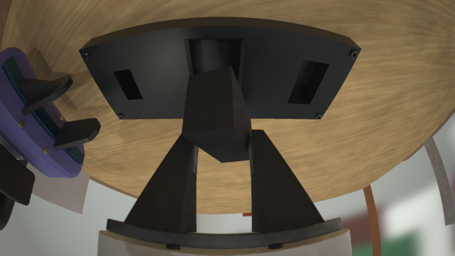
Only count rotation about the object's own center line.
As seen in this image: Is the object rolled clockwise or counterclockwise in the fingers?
counterclockwise
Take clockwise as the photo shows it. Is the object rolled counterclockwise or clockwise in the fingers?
counterclockwise
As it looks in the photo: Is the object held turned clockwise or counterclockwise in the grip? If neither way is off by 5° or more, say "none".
counterclockwise
